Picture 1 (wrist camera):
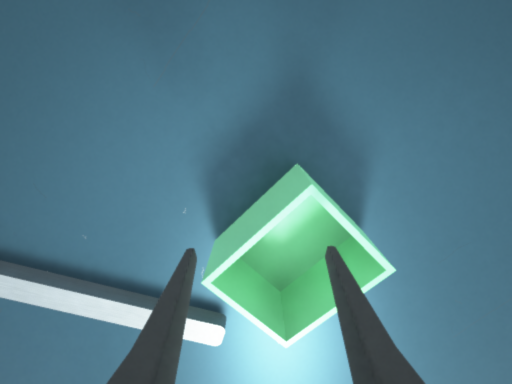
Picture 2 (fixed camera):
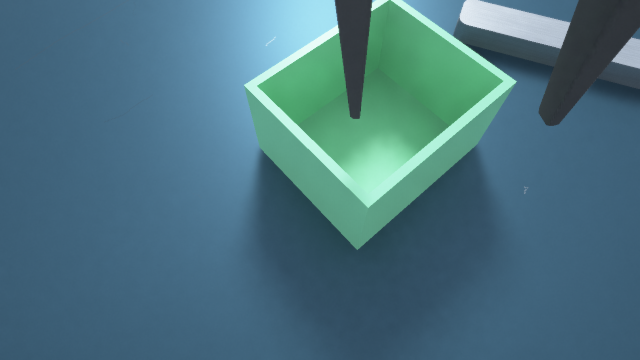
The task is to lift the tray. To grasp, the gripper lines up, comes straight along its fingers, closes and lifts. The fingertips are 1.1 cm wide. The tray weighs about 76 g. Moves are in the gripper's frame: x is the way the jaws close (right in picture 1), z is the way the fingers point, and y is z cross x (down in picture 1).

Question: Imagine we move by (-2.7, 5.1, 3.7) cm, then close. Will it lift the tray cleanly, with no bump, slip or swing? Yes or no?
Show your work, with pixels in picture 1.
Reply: Open fingertips: (181, 254) and (268, 253)
Their height above the table: 1.8 cm
Way in: clear.
The fingers overlap it by 3.8 cm from their tips.
Width at the pads: 2.6 cm
Once gripped, the pads press on it about 15° from head-on.
Weight: about 76 g
Center of mass: (290, 249)
The pads can hold that.
Answer: Yes
